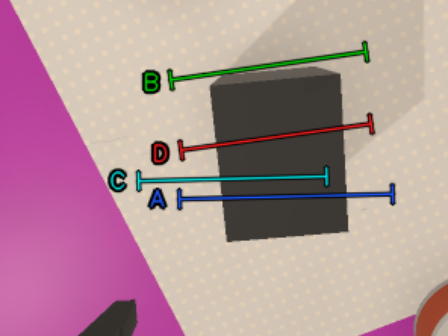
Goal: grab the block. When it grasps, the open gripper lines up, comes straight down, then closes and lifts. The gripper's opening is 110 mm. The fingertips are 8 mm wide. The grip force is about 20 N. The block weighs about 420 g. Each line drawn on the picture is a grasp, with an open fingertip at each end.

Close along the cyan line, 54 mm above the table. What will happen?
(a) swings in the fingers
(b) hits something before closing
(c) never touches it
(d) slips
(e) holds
b
